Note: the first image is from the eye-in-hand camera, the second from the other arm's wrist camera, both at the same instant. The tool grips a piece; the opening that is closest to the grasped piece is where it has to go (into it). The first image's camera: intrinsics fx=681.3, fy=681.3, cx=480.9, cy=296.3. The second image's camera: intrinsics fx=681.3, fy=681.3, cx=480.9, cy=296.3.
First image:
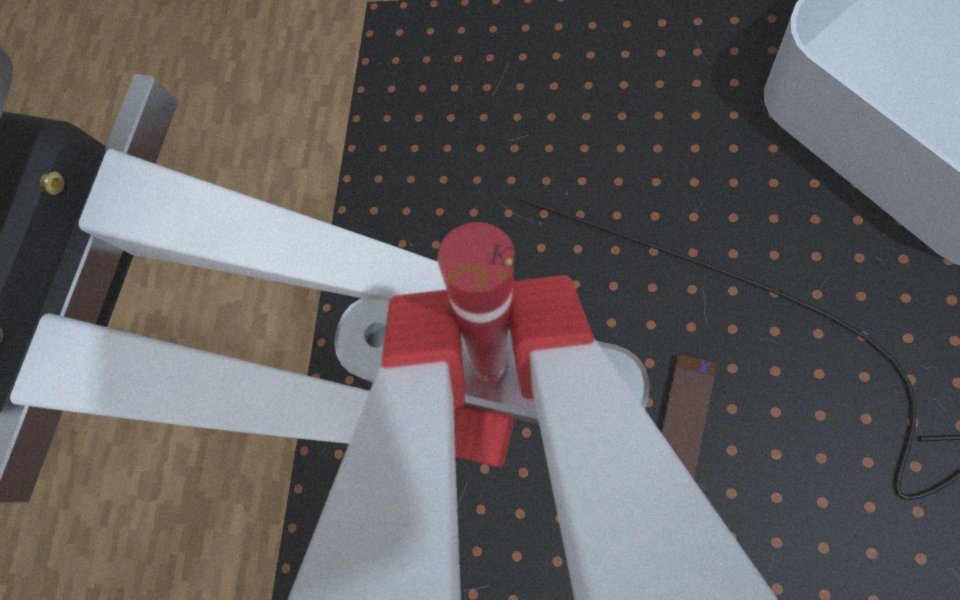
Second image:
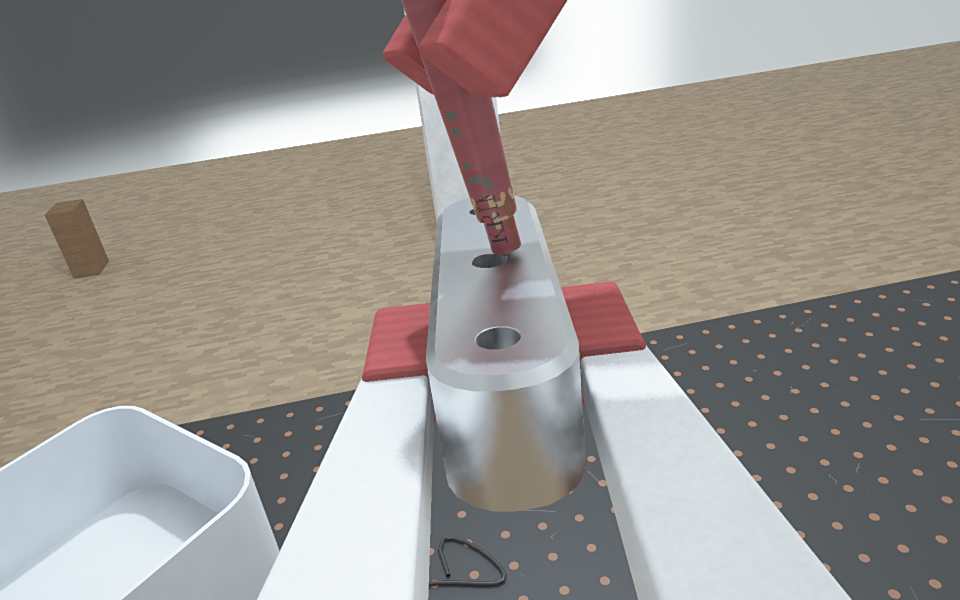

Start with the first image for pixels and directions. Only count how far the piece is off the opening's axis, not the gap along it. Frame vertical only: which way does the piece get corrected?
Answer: Toward the top

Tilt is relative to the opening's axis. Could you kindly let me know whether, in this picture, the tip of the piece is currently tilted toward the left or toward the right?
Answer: The tip is tilted toward the left.

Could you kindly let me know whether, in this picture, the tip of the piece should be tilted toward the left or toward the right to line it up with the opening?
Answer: The tip should be tilted toward the right.

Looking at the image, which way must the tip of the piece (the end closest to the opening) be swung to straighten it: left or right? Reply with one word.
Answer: right

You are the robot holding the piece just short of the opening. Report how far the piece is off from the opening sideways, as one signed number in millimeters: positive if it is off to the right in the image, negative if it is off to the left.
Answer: +1.0 mm

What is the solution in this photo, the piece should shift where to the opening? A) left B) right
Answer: A

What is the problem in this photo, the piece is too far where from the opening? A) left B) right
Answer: B

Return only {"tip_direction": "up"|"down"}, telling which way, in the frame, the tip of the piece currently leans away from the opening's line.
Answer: {"tip_direction": "down"}

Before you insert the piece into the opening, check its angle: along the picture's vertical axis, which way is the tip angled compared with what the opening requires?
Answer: Down
